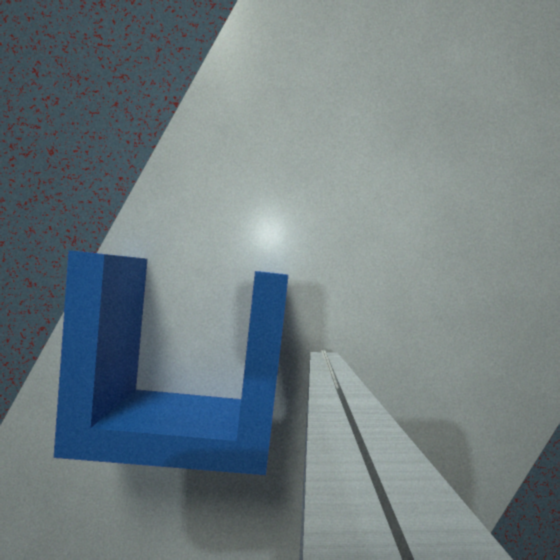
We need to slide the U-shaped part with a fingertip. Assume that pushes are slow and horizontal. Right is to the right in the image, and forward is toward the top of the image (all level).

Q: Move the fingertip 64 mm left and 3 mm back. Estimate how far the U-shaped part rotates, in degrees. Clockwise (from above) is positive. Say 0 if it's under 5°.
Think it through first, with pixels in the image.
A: The push goes from (322, 361) to (207, 368).
In the image, it goes mostly left.
The center of mass is at (183, 372). Projected to the push's height, it's at (188, 366).
The push's line passes through the center of mass.
Pushing left, through the center of mass, slides it with almost no turn.
Answer: 0
